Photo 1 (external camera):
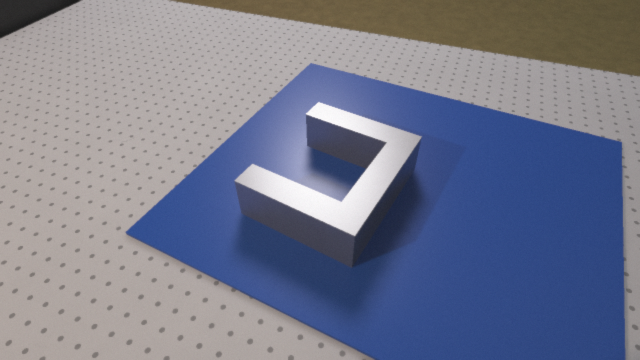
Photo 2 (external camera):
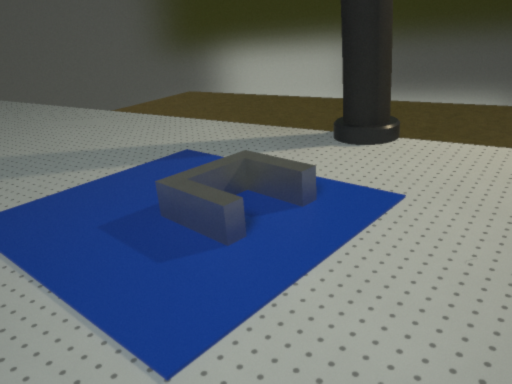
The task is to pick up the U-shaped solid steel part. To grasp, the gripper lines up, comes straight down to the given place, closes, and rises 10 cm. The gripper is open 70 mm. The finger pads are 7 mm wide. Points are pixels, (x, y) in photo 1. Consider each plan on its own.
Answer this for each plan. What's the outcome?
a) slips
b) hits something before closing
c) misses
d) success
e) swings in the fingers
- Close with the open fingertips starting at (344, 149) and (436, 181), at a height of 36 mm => c
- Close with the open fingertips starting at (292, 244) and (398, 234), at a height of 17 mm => a
